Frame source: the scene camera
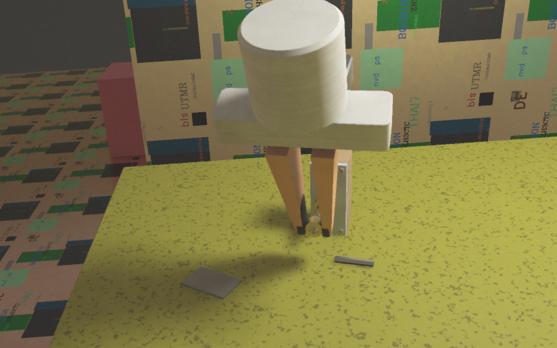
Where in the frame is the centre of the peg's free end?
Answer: (318, 217)
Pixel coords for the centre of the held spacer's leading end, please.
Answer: (316, 223)
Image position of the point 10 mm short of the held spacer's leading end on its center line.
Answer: (314, 228)
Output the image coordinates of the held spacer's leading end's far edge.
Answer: (313, 230)
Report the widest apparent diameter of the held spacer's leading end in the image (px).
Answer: 17 px
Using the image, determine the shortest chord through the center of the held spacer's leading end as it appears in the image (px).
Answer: 15 px
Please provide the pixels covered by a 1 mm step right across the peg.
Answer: 1.0
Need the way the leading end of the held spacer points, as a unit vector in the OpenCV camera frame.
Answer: [0.28, -0.40, 0.87]
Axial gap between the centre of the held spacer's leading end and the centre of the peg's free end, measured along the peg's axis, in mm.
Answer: 12.9 mm
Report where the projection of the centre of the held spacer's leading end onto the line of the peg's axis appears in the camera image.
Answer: (316, 223)
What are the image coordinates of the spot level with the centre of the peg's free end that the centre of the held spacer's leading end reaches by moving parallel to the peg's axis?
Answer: (318, 217)
